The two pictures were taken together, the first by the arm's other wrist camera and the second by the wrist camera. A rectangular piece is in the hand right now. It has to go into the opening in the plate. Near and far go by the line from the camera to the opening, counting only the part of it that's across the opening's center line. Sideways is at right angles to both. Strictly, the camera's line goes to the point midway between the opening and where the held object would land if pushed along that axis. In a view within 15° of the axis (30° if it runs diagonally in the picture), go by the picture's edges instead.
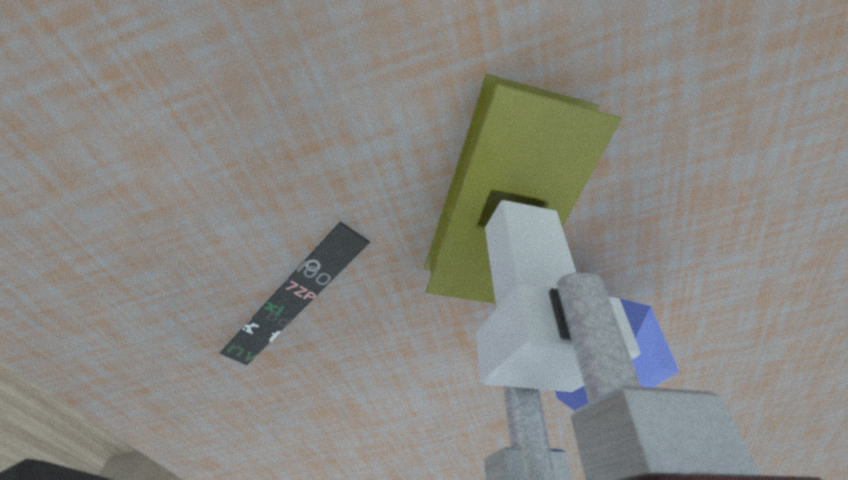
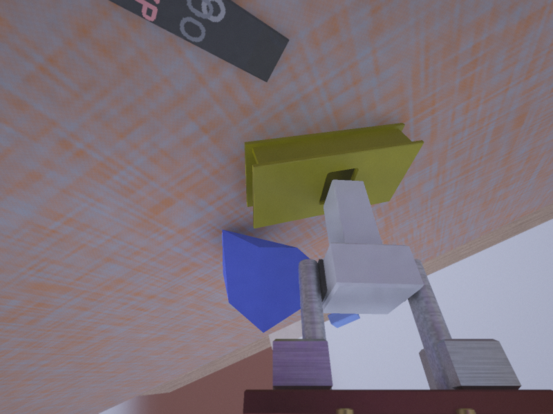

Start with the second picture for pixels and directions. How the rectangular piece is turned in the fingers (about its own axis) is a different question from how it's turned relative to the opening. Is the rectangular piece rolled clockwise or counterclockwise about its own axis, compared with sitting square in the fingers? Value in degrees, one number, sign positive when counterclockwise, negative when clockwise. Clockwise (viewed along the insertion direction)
-4
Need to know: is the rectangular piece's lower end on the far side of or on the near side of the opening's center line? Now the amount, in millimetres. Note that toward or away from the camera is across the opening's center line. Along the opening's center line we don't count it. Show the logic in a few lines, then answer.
The second picture: leading end at (342, 195), opening at (337, 187)
The first picture: leading end at (520, 220), opening at (511, 215)
Let g be the gap along the axis, d the offset away from the second picture's camera, and s the offset to the right in the second picture
s ≈ -0.2 mm
In the second picture it looks 5.0 mm out along the axis: 0.81 g + 0.58 d = 5.0
In the first picture it looks 1.9 mm across the axis (right is positive): 0.99 d + 0.16 s = 1.9
Solving: g = 4.8 mm, d = 2.0 mm
Answer: Far side, 2.0 mm
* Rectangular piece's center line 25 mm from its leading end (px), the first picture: (532, 274)
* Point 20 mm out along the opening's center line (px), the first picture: (526, 244)
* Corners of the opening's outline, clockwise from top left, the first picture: (491, 190), (547, 202), (530, 237), (477, 227)
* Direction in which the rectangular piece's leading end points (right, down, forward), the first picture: [0.00, -0.77, 0.63]
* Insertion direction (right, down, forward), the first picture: [-0.05, -0.56, 0.82]
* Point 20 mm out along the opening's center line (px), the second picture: (354, 214)
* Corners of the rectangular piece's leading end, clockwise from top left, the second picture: (332, 179), (364, 181), (350, 209), (323, 207)
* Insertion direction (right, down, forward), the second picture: [-0.29, -0.74, 0.61]
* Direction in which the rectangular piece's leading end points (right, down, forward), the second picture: [0.00, -0.77, 0.63]
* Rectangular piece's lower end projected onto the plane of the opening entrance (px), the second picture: (338, 189)
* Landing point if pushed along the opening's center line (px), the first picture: (516, 214)
